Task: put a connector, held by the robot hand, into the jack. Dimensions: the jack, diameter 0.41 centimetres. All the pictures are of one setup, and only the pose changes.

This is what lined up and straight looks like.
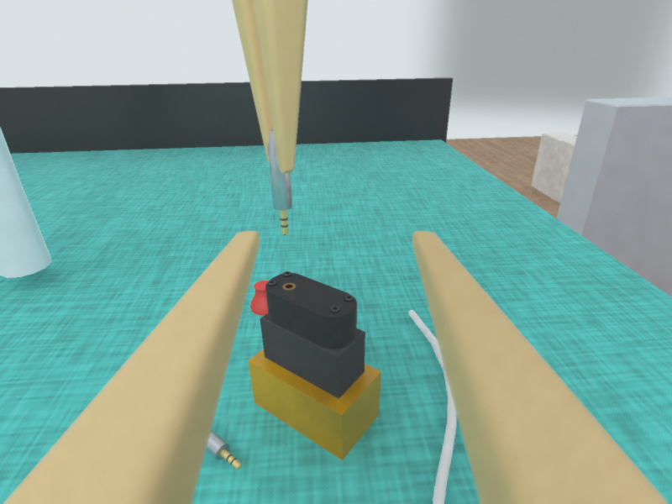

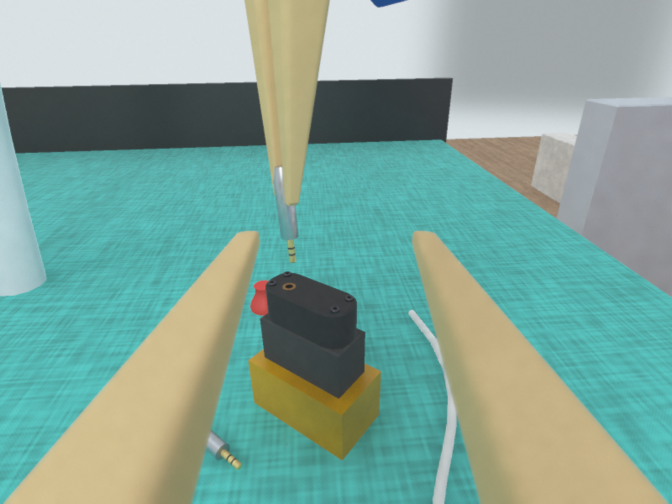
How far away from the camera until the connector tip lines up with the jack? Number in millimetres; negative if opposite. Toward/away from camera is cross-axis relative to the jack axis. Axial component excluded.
-4
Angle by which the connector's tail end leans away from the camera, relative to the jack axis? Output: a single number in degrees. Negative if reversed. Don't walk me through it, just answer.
4
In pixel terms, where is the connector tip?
(292, 262)
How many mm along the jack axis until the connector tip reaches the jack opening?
12 mm

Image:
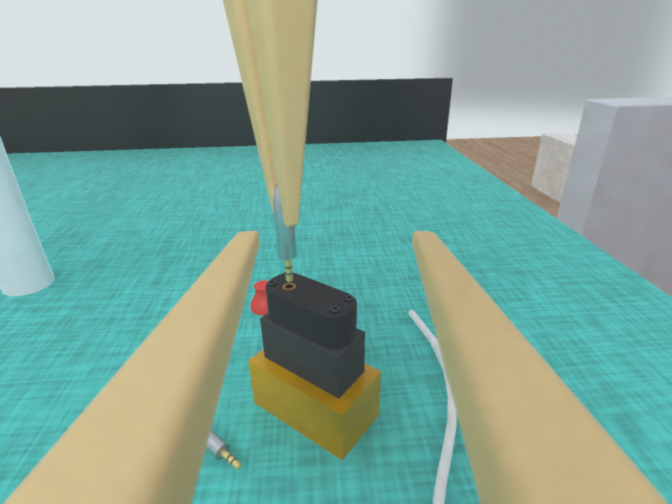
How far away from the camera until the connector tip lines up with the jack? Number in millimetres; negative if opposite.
6
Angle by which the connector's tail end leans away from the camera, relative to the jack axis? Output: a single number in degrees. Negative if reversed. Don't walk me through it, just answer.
1
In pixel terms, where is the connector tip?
(289, 280)
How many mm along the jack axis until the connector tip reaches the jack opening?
7 mm

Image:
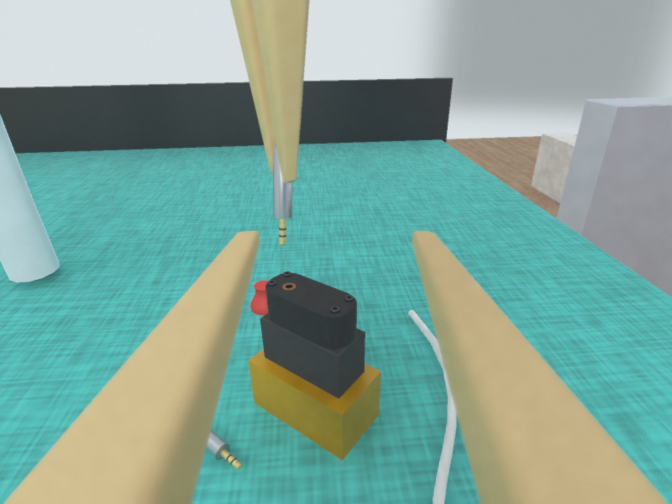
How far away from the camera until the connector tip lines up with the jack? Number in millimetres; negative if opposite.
1
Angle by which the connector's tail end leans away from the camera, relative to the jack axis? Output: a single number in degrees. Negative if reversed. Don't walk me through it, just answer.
8
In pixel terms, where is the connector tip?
(282, 244)
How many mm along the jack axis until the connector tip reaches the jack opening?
25 mm

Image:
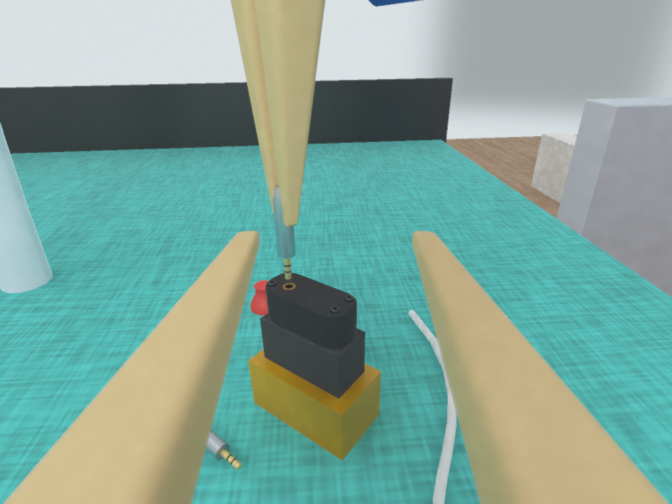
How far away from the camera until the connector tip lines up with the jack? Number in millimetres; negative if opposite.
0
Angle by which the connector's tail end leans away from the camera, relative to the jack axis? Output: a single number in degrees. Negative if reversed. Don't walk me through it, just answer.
0
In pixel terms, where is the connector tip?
(288, 278)
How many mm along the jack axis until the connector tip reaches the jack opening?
5 mm

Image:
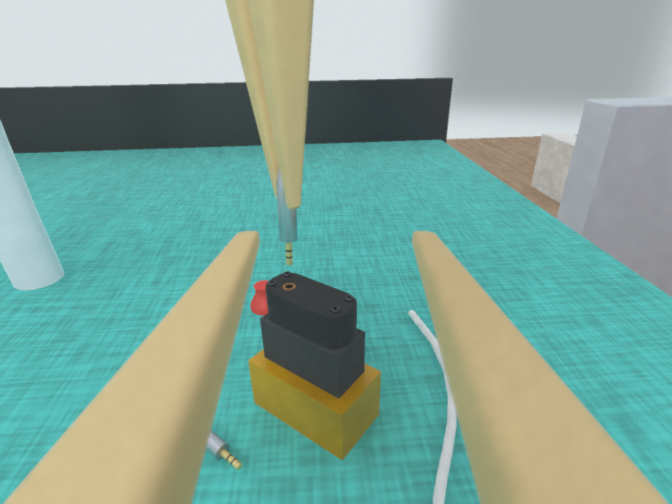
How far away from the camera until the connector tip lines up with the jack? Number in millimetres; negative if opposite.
0
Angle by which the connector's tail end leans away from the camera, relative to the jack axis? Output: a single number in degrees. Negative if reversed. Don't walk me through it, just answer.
1
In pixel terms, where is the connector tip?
(289, 264)
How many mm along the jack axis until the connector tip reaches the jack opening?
13 mm

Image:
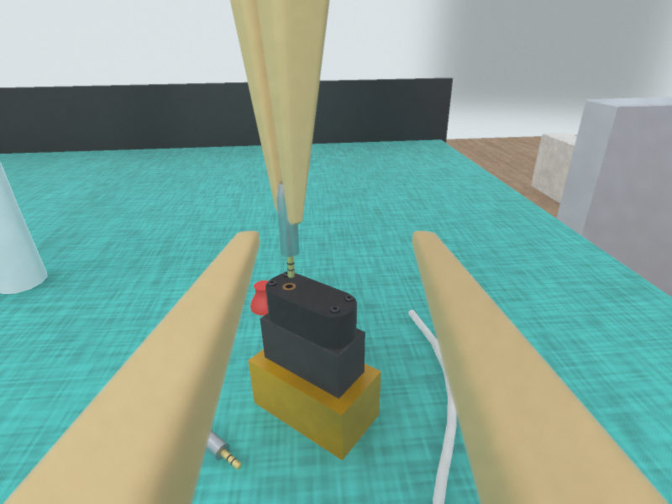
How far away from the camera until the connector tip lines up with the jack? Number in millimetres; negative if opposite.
4
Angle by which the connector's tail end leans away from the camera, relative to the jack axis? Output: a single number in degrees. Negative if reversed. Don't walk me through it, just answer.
-2
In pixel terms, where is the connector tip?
(291, 276)
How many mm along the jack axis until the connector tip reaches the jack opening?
8 mm

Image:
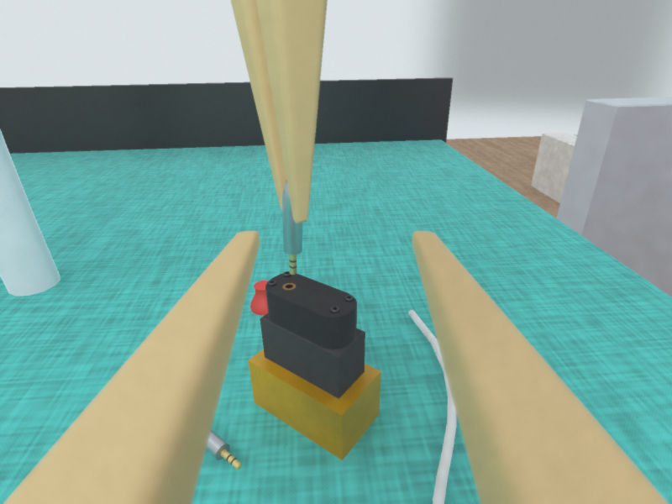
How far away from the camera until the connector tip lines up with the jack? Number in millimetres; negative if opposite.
4
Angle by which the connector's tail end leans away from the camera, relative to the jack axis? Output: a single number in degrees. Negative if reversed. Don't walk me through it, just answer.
-6
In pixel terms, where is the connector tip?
(293, 273)
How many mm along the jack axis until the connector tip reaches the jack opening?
10 mm
